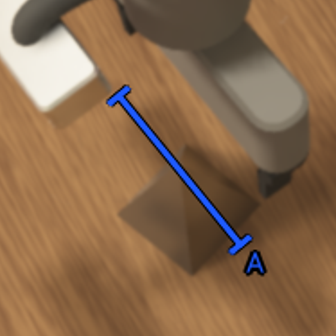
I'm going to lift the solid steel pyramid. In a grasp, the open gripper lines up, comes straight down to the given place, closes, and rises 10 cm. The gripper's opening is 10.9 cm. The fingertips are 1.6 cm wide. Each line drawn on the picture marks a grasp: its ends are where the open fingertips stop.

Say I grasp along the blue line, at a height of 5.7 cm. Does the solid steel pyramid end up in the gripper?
No.
